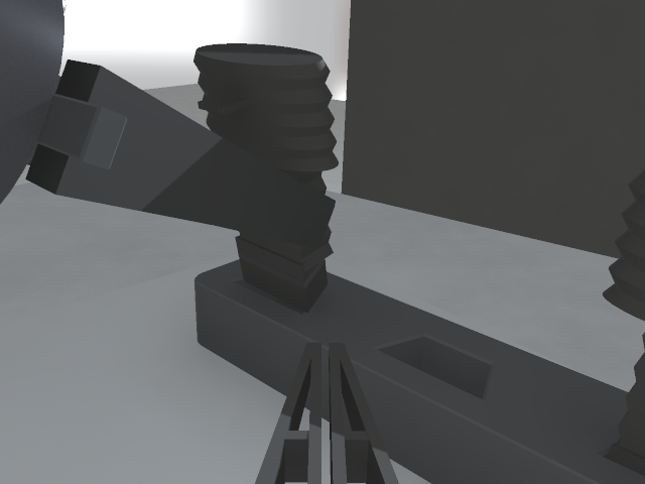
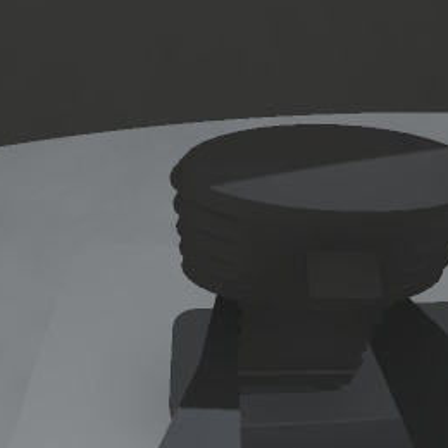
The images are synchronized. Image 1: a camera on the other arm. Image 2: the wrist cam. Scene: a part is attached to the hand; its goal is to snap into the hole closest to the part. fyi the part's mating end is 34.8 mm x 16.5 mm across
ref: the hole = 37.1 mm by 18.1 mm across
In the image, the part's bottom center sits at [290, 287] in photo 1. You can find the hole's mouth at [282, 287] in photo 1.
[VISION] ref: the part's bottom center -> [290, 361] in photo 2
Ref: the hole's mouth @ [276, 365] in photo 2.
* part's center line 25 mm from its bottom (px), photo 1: [281, 228]
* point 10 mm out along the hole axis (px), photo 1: [282, 263]
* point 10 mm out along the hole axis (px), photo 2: [278, 346]
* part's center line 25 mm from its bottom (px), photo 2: [300, 326]
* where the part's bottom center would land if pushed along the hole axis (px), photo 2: [289, 364]
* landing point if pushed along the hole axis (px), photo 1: [290, 291]
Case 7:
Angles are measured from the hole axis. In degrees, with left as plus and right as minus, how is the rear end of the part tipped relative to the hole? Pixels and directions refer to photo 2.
-2°
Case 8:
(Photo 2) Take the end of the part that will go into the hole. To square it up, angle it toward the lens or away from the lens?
Toward the lens
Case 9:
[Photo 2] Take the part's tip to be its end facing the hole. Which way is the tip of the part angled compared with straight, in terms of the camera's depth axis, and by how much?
Away from the camera, 11°
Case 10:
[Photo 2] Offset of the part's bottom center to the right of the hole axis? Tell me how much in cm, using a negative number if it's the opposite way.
+0.4
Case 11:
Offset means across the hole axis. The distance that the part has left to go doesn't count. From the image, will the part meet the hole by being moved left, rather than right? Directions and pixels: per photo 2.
Yes
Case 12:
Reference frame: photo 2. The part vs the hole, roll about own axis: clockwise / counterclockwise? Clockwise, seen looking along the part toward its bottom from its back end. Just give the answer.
clockwise
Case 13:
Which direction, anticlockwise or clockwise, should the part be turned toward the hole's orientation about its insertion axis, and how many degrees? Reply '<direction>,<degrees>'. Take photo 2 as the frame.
anticlockwise,2
